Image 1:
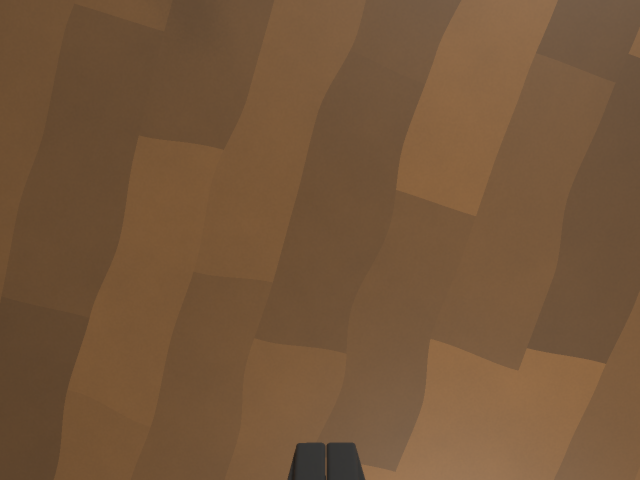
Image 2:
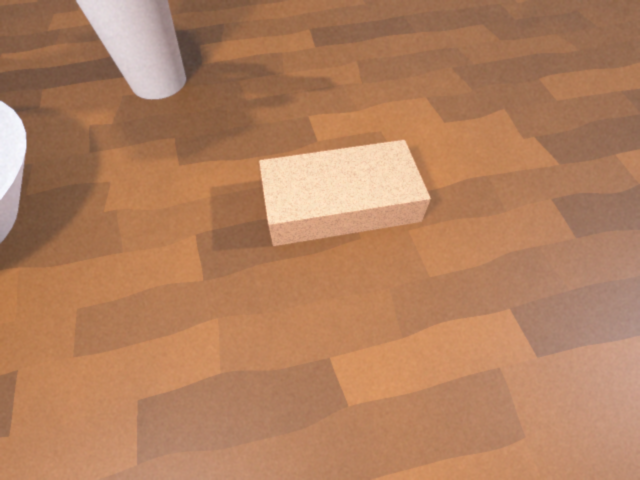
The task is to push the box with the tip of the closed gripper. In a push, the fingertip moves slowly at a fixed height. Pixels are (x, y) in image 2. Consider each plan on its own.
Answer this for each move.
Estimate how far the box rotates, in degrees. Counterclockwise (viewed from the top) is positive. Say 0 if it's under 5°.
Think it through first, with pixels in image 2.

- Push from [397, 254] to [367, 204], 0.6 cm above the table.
Center of mass: [341, 191]
Looking along the push, its line passes 1.3 cm right of the center of mass.
Pushing on the right turns it counterclockwise.
Answer: 19

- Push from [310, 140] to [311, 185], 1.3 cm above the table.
Center of mass: [341, 191]
Looking along the push, its line passes 1.8 cm right of the center of mass.
Pushing on the right turns it counterclockwise.
Answer: 26

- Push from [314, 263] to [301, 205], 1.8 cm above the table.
Center of mass: [341, 191]
Looking along the push, its line passes 2.7 cm left of the center of mass.
Pushing on the left turns it clockwise.
Answer: -20
